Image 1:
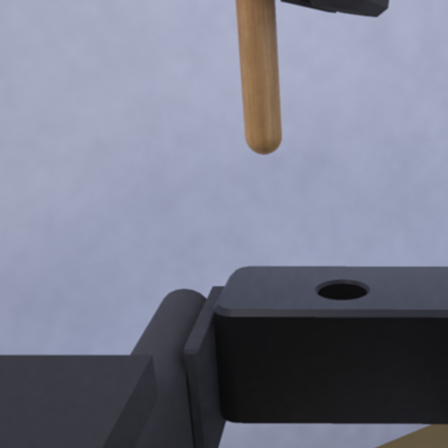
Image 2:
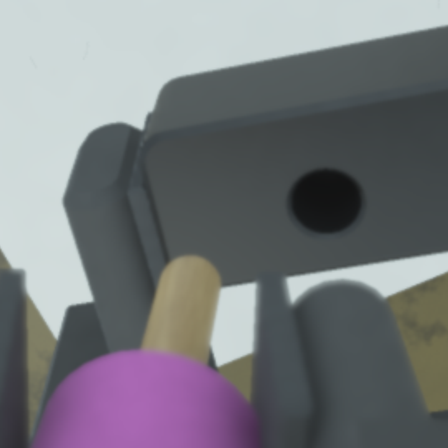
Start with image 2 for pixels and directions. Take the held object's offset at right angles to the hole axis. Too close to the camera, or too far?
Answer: Too close.
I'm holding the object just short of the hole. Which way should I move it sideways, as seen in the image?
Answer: Right.
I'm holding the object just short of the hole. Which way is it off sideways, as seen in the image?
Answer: Left.
